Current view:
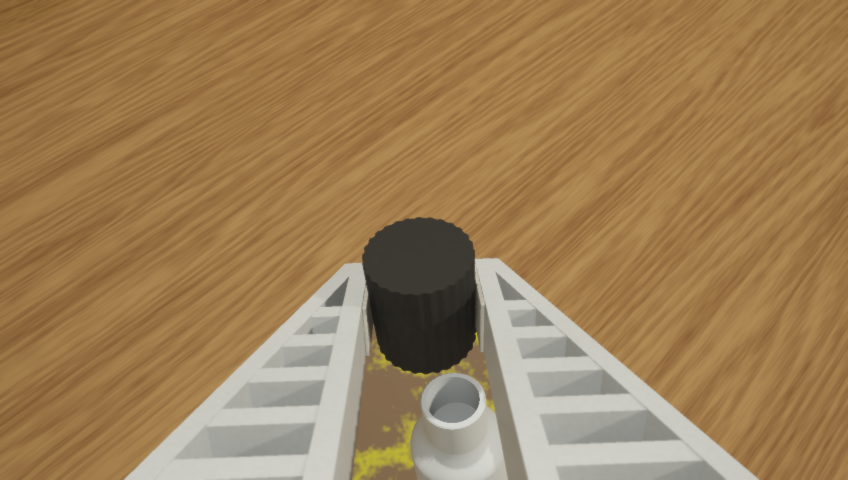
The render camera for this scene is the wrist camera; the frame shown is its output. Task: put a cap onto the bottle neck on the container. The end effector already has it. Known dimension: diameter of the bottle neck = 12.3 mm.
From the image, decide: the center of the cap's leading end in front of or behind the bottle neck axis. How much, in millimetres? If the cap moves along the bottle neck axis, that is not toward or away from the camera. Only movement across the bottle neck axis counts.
behind, 9.8 mm
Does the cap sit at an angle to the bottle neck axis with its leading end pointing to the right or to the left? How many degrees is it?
left, 2.0°
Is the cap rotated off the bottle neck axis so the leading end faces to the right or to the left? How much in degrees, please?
left, 2.0°
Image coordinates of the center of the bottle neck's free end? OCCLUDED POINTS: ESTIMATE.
[452, 399]
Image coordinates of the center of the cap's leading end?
[426, 333]
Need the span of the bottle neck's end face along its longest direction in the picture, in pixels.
66 px
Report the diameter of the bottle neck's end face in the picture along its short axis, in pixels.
56 px
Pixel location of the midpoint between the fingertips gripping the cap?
[422, 282]
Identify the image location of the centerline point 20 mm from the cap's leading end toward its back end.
[418, 256]
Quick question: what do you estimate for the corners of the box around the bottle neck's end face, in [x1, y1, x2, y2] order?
[420, 372, 485, 428]
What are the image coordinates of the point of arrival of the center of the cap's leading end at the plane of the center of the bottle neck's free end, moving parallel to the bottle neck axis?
[430, 359]
